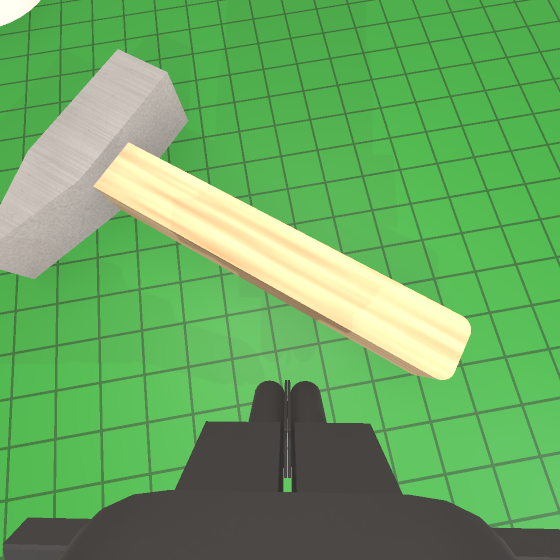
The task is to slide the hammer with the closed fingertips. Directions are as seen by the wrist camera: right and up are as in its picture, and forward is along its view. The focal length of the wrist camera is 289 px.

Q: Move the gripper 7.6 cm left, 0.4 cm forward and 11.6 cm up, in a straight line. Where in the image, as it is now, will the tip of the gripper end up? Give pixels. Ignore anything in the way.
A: (111, 125)

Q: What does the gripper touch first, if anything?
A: Nothing

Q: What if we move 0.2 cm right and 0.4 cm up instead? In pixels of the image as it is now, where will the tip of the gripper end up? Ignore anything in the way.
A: (292, 388)
